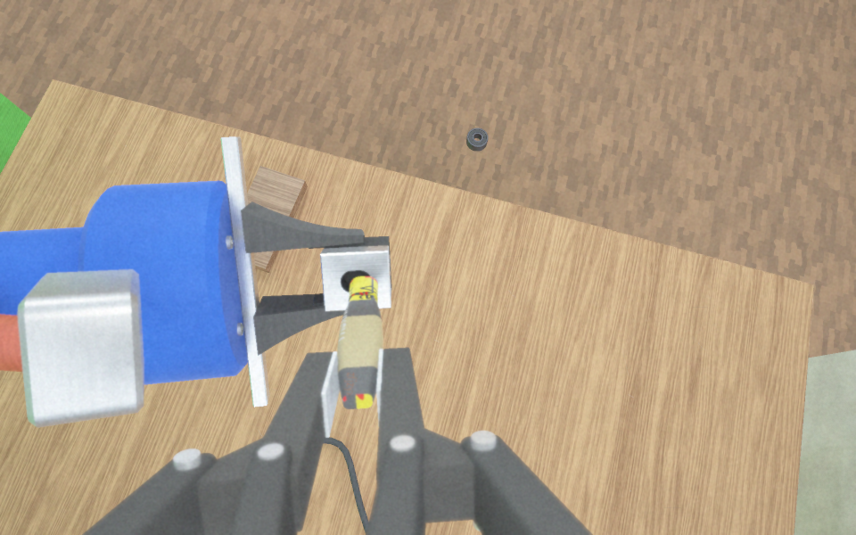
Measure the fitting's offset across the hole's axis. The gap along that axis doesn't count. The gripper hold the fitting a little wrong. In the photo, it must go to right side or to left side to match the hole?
Left side

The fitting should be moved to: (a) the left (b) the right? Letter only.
a

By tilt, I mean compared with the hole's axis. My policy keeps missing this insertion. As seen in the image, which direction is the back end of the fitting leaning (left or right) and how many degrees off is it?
Right, 4 degrees

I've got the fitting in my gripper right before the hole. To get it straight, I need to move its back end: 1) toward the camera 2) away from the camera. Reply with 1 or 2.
1
